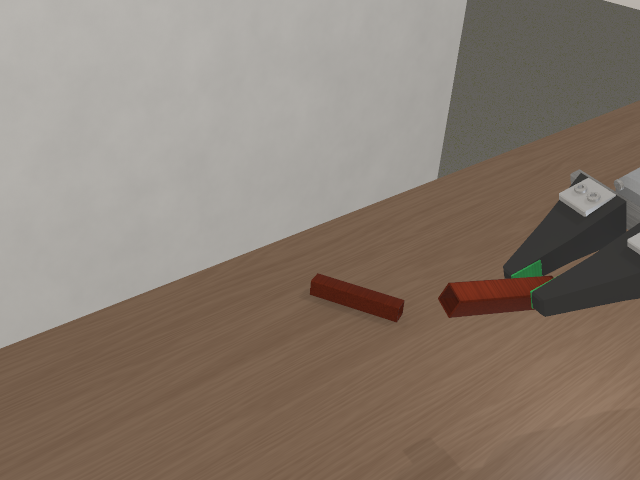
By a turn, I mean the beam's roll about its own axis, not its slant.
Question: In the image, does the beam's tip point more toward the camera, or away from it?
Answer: Toward
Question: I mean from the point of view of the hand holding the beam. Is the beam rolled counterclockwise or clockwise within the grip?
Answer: Counterclockwise
